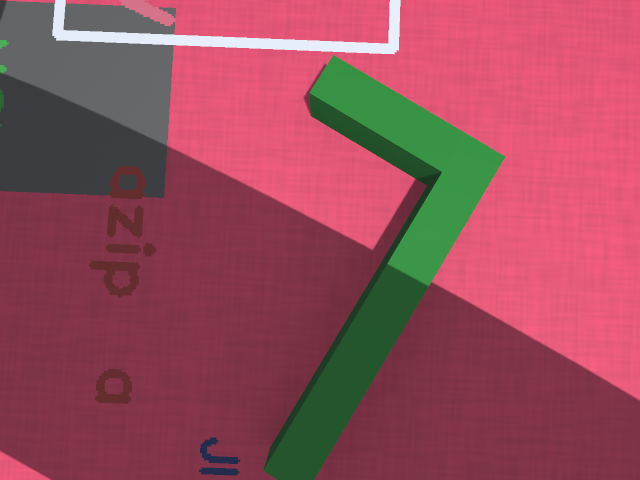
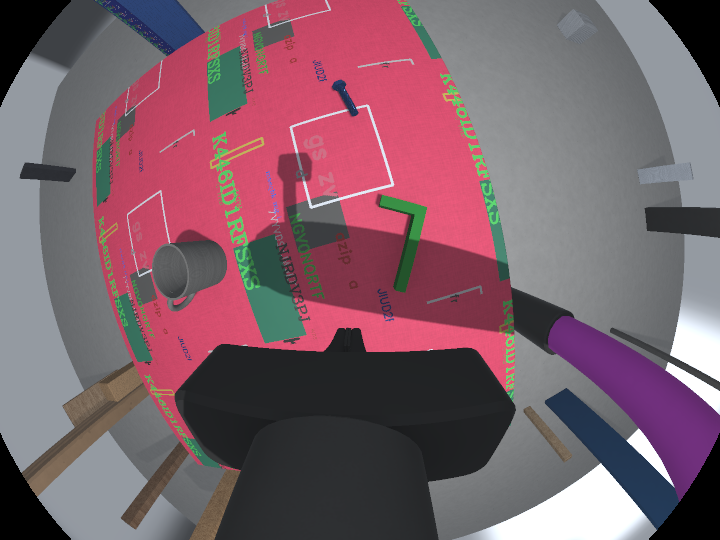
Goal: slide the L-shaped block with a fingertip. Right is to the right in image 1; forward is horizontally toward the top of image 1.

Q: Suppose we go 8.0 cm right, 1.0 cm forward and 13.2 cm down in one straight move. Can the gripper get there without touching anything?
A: Yes.
